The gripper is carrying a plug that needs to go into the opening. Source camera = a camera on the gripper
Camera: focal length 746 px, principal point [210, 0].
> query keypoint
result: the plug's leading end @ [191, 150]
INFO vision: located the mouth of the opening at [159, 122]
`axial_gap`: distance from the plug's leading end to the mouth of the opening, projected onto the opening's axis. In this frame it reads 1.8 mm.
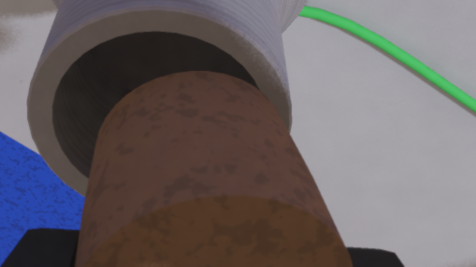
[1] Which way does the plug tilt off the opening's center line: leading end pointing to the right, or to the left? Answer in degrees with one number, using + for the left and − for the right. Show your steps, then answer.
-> Leading end at [191, 150]
10 mm back along its center line: [199, 205]
If it were straight, that would be at [188, 206]
The difference has a component of 11.0 px to the right
At about 8.5 px/mm, that's 11.0 / 8.5 = 1.3 mm
Its rear end leans asin(1.3 / 10) = 7° that way, so its leading end points to the left
=> +7

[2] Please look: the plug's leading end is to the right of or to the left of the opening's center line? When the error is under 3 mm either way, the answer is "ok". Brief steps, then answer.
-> Leading end at [191, 150], opening at [159, 122]
Gap along the axis ≈ 1.8 mm
Pushed straight in, it lands at [191, 141]
Its miss has a component of 33.9 px to the right
Scale that way ≈ 7.67 px/mm
Offset = 33.9 / 7.67 = 4.4 mm
=> Right

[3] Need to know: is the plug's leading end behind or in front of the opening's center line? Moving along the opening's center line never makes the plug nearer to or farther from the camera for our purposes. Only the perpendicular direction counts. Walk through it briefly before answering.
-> Leading end at [191, 150], opening at [159, 122]
Gap along the axis ≈ 1.8 mm
Pushed straight in, it lands at [191, 141]
Its miss has a component of 16.5 px away from the viewer
Scale that way ≈ 6.04 px/mm
Offset = 16.5 / 6.04 = 2.7 mm
=> Behind
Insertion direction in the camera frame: [0.01, -0.48, 0.88]
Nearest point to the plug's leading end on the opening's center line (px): [158, 131]
